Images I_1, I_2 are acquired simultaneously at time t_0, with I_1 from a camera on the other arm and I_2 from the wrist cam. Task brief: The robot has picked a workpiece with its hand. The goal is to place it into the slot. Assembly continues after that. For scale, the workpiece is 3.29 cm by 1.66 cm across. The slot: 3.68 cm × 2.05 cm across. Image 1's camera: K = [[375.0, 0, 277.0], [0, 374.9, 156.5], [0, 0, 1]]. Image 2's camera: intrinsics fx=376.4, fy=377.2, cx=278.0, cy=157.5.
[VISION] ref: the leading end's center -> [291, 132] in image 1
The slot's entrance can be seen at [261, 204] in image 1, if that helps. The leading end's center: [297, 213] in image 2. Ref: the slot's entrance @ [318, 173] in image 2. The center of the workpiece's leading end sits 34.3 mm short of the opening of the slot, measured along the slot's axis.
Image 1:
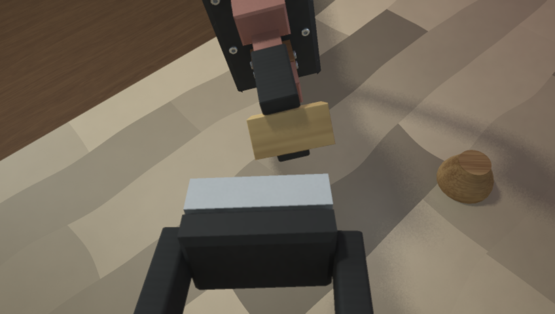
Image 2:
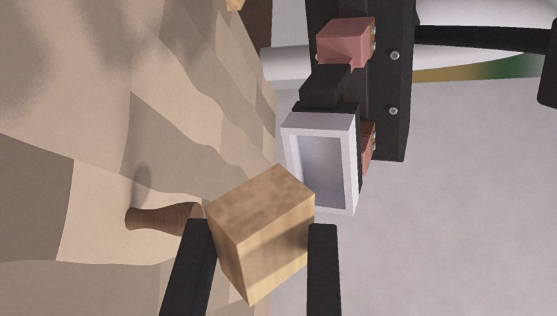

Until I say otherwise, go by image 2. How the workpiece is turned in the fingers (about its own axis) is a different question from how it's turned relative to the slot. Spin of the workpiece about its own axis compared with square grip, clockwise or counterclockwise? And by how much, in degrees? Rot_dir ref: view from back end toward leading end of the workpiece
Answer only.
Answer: counterclockwise, 3°
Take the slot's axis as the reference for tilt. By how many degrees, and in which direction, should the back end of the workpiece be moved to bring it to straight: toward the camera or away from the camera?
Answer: 14°, toward the camera
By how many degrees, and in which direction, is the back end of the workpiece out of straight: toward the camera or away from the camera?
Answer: 14°, away from the camera
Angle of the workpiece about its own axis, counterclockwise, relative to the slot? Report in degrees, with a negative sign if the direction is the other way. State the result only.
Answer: -10
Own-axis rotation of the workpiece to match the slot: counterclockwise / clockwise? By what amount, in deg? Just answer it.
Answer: counterclockwise, 10°
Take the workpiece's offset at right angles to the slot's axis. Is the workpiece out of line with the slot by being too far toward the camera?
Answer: Yes
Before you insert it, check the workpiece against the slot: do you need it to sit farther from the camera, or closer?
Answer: Farther
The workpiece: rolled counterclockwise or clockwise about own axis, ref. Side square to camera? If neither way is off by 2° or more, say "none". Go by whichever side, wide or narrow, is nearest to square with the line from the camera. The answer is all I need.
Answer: counterclockwise
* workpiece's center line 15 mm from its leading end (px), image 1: [290, 128]
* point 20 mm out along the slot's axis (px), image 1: [262, 163]
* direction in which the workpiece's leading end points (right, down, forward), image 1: [-0.01, 0.17, -0.99]
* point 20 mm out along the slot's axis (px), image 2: [304, 207]
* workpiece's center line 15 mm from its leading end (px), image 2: [259, 238]
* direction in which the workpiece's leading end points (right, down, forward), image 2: [0.78, -0.45, 0.43]
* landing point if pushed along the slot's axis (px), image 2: [323, 151]
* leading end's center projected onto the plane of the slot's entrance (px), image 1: [295, 196]
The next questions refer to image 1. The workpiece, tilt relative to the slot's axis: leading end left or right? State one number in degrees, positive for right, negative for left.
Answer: -1
